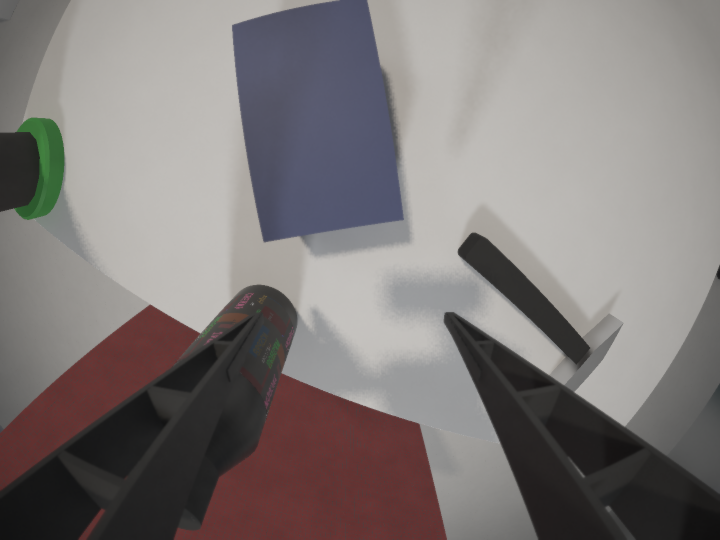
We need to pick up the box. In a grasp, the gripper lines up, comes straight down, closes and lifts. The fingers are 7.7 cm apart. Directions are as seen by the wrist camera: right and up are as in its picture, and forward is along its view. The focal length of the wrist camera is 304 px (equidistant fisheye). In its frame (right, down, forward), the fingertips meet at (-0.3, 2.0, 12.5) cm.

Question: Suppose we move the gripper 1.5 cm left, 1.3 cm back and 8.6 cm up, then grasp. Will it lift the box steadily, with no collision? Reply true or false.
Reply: true
